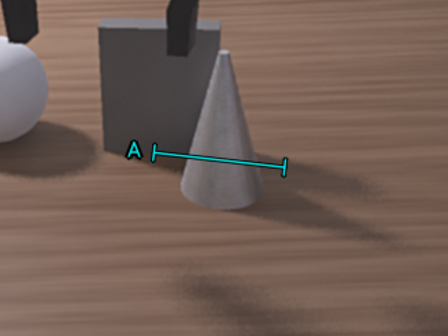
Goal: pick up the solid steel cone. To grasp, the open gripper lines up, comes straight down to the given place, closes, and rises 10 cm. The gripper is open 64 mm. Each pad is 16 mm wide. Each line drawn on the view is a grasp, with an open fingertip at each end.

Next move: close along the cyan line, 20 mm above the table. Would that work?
Yes.
